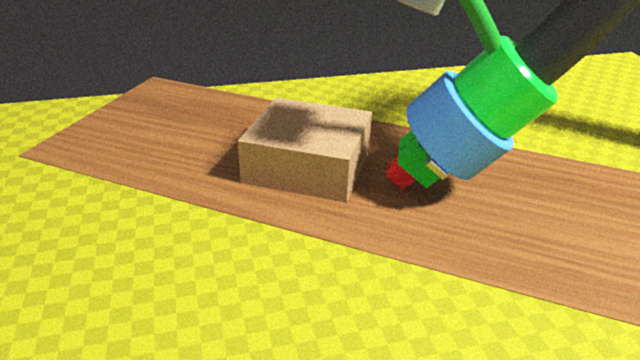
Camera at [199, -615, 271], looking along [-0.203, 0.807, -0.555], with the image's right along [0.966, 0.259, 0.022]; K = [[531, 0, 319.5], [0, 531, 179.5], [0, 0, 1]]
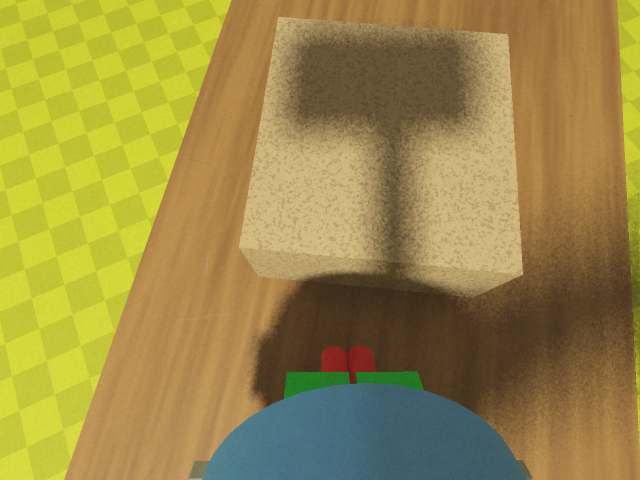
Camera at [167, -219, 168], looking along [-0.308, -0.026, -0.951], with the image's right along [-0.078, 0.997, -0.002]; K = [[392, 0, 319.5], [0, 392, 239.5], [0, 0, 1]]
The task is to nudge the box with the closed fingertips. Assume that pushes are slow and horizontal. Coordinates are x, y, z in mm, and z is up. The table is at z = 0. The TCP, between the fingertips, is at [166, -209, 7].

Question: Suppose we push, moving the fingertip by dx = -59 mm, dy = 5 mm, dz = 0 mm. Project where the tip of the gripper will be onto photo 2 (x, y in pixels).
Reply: [365, 226]

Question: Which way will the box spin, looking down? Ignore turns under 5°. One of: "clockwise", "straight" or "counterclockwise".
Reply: straight

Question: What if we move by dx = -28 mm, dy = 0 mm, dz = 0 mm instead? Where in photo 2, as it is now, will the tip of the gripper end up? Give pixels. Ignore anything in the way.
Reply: [350, 296]

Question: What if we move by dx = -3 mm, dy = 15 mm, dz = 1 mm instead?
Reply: [386, 364]
